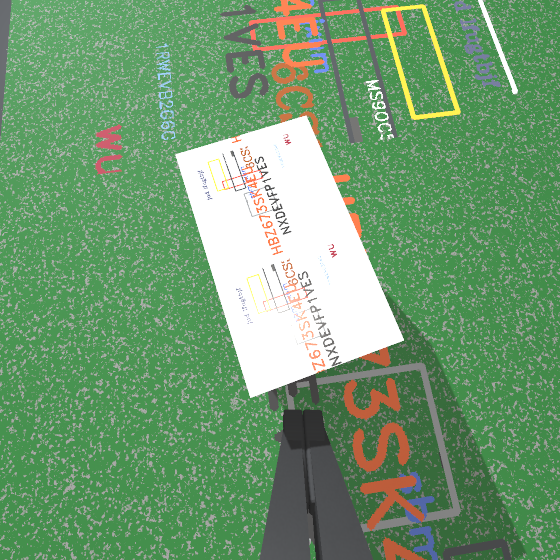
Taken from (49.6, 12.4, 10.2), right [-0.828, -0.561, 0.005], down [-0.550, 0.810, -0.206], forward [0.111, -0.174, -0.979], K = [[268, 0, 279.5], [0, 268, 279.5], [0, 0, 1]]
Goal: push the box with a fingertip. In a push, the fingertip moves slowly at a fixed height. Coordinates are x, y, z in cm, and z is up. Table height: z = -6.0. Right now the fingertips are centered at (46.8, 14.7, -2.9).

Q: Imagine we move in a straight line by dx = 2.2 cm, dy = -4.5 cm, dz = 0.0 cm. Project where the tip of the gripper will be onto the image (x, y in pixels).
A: (315, 306)

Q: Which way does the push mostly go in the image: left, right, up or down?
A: up

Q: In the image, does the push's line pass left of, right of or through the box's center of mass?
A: Right of it

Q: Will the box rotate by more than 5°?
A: Yes.
